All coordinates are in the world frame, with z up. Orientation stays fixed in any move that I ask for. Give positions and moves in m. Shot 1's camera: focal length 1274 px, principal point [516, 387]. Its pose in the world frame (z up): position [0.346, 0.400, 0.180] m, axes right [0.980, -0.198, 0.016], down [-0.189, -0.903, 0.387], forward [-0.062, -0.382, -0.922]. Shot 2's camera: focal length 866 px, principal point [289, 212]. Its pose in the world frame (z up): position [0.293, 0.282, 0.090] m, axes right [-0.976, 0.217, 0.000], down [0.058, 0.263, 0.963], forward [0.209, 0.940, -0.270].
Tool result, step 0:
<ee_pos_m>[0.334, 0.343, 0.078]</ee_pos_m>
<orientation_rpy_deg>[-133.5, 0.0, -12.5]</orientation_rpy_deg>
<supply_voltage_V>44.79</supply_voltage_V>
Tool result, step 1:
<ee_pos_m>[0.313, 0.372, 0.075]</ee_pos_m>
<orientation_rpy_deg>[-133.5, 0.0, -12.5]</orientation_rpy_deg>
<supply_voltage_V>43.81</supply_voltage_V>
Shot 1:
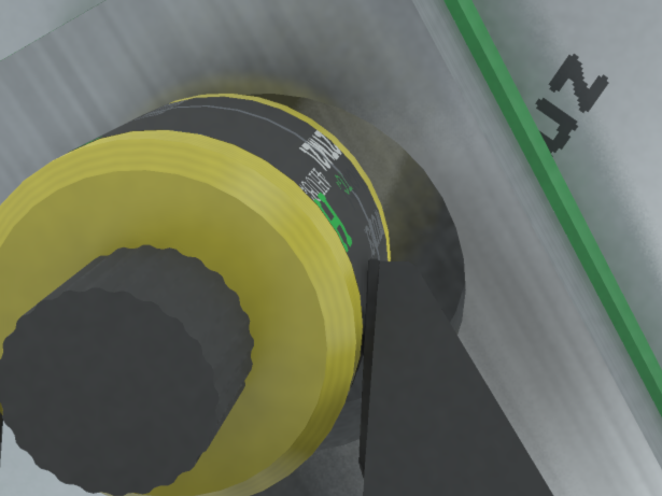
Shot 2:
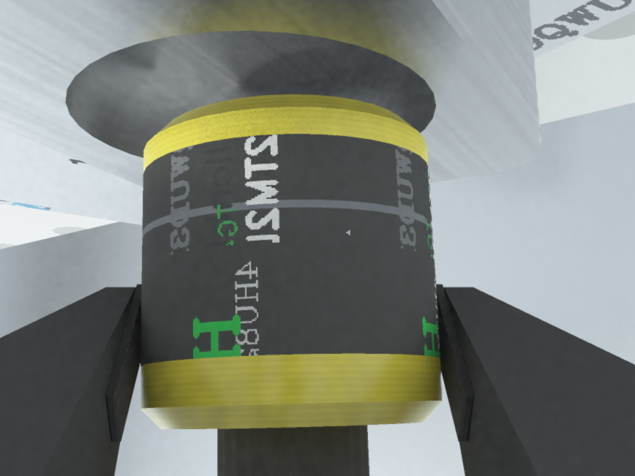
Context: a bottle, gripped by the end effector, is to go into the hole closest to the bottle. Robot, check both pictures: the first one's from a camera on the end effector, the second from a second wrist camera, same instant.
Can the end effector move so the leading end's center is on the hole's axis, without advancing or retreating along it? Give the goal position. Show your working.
Now at [0.313, 0.372, 0.075]
Move by [0.002, -0.005, 0.000]
x: 0.313 + 0.002 = 0.315
y: 0.372 - 0.005 = 0.367
z: 0.075 + 0.000 = 0.075
Answer: [0.315, 0.367, 0.075]

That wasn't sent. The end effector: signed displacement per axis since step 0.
[-0.021, 0.029, -0.003]

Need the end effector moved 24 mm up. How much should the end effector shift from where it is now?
[0.000, 0.000, 0.024]
